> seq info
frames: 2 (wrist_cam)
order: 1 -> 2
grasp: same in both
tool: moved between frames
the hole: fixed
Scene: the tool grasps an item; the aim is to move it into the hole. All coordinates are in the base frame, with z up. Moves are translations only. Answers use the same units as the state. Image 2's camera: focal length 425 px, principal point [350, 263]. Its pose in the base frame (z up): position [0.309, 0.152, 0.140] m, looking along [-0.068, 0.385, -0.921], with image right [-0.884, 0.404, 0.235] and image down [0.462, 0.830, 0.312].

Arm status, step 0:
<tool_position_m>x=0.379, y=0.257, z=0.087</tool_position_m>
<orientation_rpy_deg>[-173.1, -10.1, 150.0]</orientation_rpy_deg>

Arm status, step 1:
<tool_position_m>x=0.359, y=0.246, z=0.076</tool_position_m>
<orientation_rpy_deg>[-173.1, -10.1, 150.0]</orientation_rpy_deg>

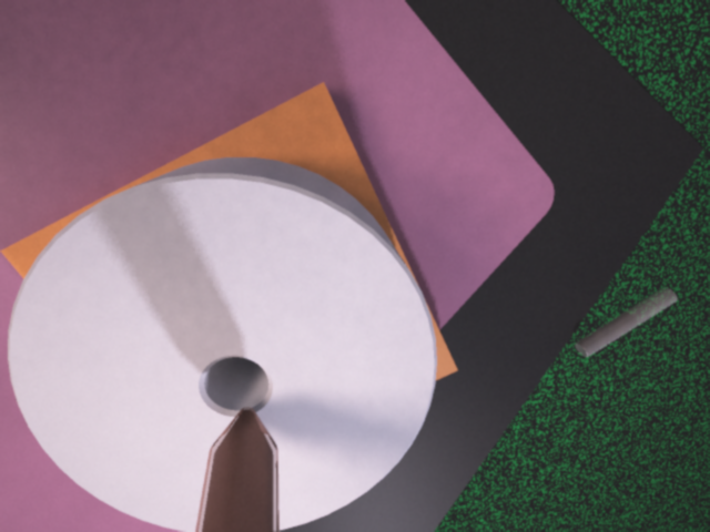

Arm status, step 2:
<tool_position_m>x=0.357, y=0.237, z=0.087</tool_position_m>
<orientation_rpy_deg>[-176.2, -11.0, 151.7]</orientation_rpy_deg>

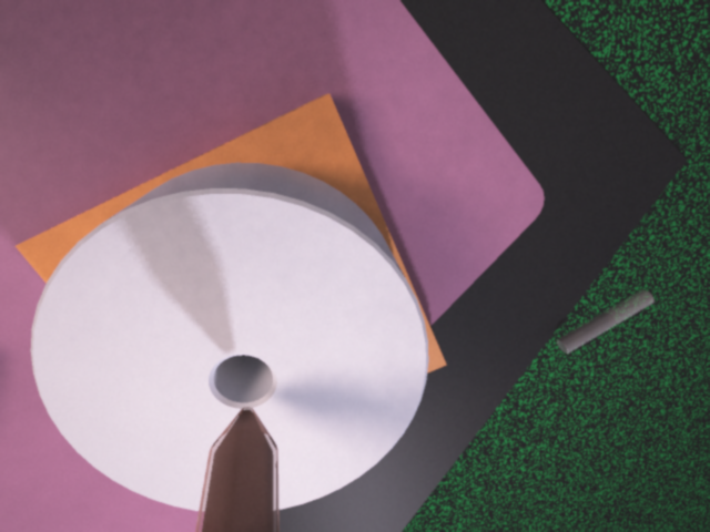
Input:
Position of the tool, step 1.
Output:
x=0.359, y=0.246, z=0.076

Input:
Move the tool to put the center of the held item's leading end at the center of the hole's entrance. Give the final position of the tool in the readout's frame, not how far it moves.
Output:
x=0.356, y=0.233, z=0.075
